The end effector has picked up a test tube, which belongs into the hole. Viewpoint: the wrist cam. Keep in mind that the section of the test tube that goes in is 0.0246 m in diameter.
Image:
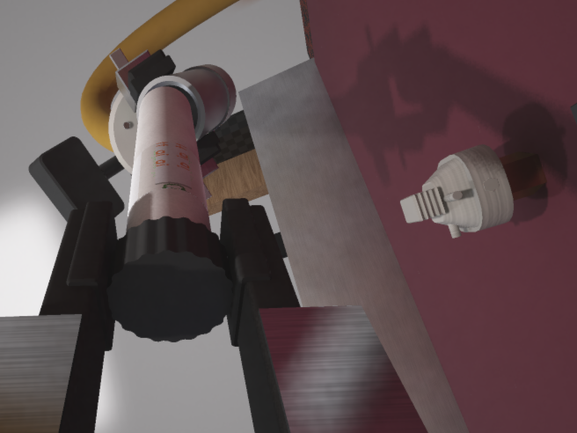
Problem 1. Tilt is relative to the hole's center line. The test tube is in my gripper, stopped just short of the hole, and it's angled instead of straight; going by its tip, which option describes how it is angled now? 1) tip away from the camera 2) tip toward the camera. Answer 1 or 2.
1

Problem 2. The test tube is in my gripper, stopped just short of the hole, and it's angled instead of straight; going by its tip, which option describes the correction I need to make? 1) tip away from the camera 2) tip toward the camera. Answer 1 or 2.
2

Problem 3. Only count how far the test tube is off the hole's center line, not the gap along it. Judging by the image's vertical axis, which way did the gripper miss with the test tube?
Up

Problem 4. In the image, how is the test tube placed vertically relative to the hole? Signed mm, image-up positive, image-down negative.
+1.9 mm

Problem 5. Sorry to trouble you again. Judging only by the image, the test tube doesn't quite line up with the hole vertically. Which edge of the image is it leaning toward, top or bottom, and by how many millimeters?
Top, 1.9 mm

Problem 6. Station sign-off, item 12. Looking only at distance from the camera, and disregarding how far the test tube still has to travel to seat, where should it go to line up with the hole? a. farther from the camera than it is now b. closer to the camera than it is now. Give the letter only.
a

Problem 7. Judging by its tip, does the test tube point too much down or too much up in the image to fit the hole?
up

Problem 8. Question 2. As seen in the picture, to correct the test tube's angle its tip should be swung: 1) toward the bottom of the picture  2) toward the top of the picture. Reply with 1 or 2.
1
